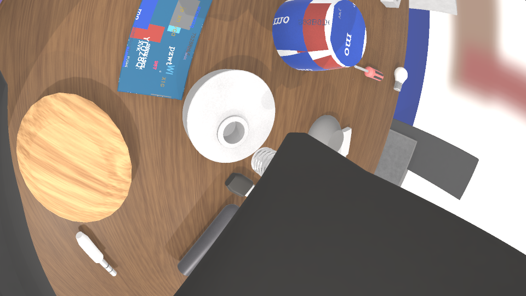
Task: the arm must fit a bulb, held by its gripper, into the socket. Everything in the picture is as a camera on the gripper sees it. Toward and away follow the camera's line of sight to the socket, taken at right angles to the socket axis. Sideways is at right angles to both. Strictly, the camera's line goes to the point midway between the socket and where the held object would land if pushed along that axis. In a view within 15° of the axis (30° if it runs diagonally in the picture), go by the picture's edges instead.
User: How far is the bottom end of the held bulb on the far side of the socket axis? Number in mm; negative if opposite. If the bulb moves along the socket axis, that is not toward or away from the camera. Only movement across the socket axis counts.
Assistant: 2.0

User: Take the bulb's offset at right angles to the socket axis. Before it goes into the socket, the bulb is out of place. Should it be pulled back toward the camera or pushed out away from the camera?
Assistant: Pulled back

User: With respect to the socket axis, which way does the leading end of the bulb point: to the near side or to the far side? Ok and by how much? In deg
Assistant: Far side, 5.2°
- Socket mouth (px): (234,132)
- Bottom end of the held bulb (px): (262,159)
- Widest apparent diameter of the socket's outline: 24 px
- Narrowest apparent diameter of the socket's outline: 20 px
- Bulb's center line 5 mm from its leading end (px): (268,163)
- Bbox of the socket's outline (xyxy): [223, 121, 244, 143]
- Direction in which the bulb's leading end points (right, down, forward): [-0.52, -0.29, 0.80]
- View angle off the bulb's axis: 38.8°
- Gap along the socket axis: 33.0 mm
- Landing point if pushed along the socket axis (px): (234,136)
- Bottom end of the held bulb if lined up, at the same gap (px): (262,155)
